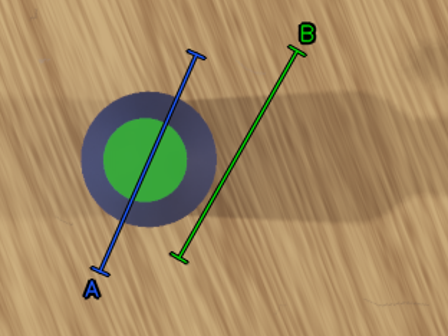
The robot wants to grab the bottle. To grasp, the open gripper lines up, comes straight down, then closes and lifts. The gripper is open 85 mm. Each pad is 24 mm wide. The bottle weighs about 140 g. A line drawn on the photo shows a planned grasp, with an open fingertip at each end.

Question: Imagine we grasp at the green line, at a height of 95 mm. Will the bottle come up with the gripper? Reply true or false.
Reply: false
